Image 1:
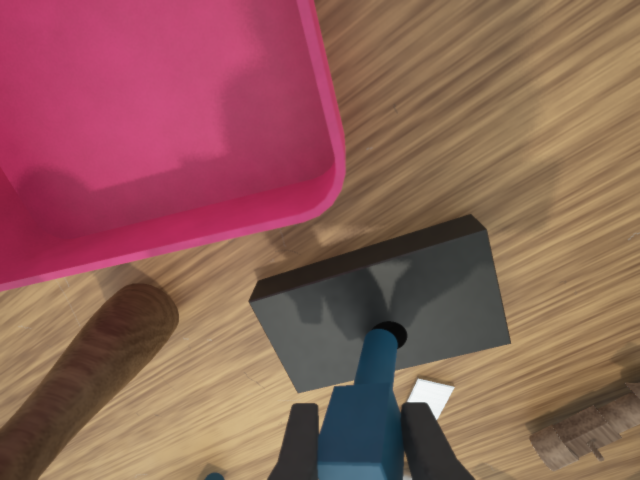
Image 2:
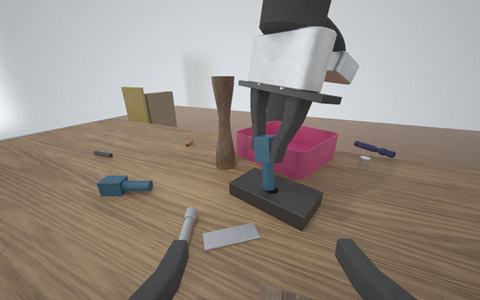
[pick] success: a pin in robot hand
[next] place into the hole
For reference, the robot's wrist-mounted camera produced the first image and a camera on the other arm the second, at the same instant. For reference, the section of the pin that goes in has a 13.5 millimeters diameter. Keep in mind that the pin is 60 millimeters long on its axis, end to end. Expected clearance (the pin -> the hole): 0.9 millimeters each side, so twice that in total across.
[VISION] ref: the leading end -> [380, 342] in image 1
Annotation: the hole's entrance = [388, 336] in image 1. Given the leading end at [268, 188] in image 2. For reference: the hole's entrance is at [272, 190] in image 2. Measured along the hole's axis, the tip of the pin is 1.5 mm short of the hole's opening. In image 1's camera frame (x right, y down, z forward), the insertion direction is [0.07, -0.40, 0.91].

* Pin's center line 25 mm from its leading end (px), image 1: [372, 388]
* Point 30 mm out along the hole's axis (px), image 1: [399, 395]
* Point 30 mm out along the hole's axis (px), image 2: [273, 166]
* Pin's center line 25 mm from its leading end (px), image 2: [267, 167]
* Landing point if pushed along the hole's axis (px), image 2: [268, 189]
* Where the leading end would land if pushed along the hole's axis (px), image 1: [380, 340]
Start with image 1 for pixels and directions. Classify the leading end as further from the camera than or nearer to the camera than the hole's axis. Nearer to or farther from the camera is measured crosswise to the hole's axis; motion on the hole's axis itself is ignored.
Further
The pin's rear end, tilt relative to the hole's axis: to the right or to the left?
Left
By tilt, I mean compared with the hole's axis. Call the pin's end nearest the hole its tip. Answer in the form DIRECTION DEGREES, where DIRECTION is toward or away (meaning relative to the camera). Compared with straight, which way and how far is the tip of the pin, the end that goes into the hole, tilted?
away 4
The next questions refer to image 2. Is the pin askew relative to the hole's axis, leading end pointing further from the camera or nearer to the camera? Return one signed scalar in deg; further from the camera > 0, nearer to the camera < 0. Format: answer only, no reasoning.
-10
